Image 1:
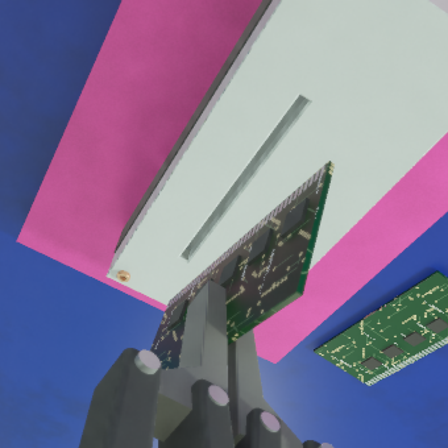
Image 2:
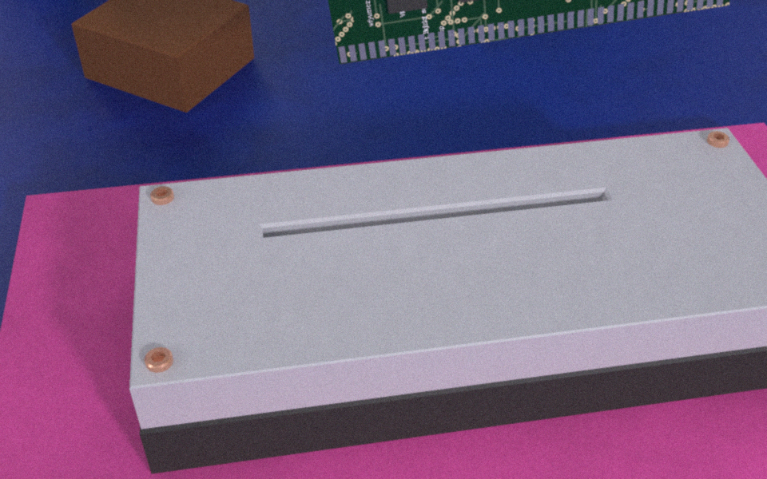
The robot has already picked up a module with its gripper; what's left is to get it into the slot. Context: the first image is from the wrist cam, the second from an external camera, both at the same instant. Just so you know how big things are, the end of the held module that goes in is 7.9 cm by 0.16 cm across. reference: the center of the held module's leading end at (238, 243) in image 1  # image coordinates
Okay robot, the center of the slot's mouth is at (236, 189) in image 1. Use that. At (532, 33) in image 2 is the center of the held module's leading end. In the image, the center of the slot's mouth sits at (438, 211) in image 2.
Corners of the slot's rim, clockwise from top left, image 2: (262, 225), (603, 189), (608, 198), (263, 235)
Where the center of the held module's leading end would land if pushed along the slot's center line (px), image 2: (511, 198)
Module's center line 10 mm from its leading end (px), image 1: (229, 270)
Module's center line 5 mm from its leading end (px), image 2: (532, 11)
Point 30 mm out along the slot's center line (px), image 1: (221, 251)
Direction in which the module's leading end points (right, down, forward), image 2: [0.12, 0.75, 0.65]

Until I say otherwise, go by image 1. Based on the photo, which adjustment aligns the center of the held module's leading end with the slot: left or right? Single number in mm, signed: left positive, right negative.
+4.2

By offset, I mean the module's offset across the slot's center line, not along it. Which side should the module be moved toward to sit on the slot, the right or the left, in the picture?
left

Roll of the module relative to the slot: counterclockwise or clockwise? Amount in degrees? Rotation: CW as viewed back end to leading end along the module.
5° clockwise

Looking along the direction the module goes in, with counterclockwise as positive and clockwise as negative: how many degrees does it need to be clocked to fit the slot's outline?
5°
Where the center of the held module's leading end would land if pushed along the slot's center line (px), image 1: (258, 149)

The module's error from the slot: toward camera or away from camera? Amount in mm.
Toward camera, 17.5 mm.

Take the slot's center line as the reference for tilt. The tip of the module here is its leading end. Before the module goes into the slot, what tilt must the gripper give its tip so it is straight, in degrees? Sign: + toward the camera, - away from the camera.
-6°

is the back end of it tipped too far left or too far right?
left

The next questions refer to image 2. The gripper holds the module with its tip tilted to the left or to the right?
The tip is tilted to the right.

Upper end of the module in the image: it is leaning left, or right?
left
